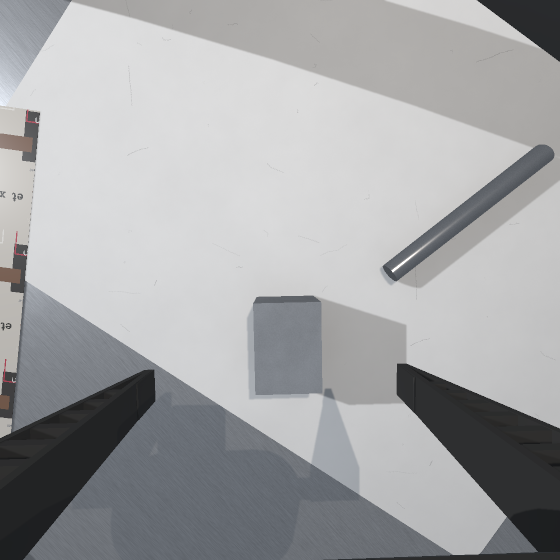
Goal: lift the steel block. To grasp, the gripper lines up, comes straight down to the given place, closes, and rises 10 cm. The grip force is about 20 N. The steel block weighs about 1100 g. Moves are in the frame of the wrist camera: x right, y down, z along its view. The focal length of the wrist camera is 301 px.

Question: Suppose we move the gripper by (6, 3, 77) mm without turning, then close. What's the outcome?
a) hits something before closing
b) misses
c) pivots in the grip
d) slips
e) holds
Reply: b
